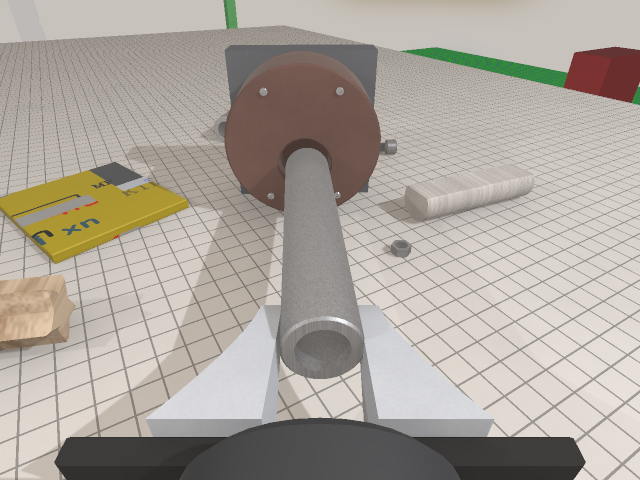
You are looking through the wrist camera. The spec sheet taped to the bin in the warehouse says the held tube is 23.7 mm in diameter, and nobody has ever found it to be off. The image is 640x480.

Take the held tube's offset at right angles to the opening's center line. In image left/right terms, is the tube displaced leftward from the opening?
No
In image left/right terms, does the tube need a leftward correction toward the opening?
Yes
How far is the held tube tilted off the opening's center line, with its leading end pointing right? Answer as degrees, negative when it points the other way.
-2
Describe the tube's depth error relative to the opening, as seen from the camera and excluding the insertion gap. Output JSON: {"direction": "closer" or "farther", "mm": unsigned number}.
{"direction": "closer", "mm": 1}
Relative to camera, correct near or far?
Far
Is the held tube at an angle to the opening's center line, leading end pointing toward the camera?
no
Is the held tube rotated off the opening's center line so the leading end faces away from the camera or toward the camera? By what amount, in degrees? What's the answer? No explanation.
2° away
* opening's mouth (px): (304, 164)
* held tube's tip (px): (307, 168)
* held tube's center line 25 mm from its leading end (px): (308, 186)
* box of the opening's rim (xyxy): [279, 140, 330, 187]
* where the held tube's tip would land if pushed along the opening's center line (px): (307, 163)
